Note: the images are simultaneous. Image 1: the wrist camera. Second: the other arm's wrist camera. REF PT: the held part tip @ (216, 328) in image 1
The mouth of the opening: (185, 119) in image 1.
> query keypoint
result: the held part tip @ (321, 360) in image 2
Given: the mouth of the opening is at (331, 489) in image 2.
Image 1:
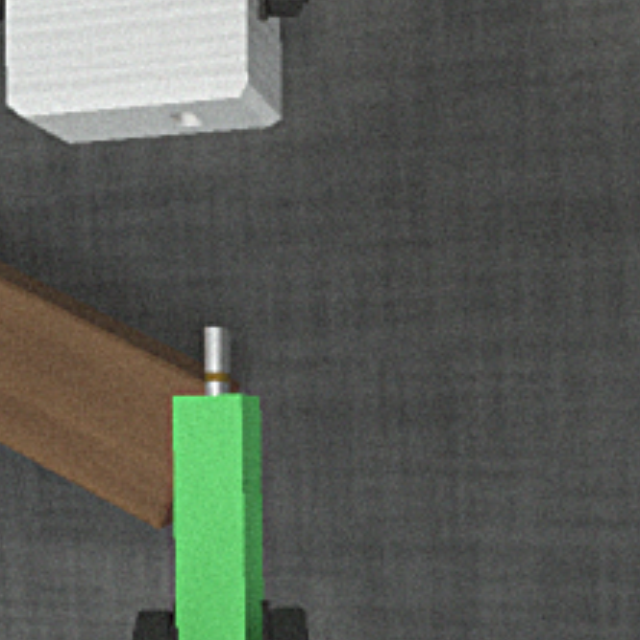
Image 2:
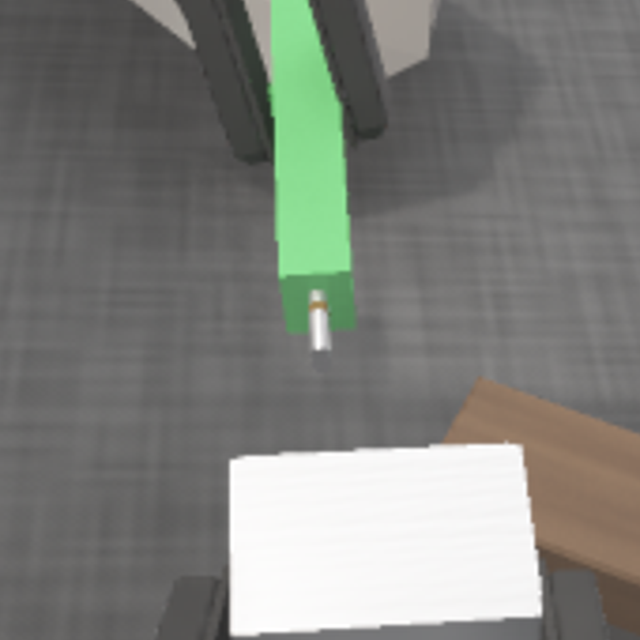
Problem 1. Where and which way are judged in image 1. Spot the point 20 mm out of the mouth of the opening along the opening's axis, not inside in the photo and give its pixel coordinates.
(188, 328)
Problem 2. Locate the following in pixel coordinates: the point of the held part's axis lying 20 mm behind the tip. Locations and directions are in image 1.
(219, 524)
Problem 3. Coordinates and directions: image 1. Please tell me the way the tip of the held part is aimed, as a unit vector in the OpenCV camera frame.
[-0.02, -1.00, 0.01]
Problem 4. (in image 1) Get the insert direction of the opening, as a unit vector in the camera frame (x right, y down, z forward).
[-0.02, -1.00, 0.01]
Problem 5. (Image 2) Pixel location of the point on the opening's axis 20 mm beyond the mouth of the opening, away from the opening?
(321, 300)
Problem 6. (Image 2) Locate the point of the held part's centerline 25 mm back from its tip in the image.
(311, 167)
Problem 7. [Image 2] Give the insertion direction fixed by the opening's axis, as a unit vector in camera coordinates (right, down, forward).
[0.09, 0.78, -0.61]
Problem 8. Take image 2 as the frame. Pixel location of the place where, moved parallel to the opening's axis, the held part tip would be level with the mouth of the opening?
(330, 539)
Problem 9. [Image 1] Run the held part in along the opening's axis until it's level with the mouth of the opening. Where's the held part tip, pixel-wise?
(213, 139)
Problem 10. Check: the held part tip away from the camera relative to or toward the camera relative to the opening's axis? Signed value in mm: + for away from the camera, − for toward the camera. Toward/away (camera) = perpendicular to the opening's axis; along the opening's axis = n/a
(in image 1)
8
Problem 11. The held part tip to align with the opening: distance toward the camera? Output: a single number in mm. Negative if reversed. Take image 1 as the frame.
8
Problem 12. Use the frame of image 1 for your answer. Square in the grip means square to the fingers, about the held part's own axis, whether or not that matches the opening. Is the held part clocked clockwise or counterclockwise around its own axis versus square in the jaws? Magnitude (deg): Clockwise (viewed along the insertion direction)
Unclear from this view: somewhere between 8.0 deg clockwise and 22.0 deg counterclockwise. I'd look again from closer, or from another side.
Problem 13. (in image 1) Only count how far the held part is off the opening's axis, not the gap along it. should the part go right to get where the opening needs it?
no
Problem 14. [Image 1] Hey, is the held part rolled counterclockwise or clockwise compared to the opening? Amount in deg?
Unclear from this view: probably between 12.0 deg clockwise and 18.0 deg counterclockwise. A closer look or another angle would help.
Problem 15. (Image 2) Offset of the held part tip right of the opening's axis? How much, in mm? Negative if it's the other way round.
0
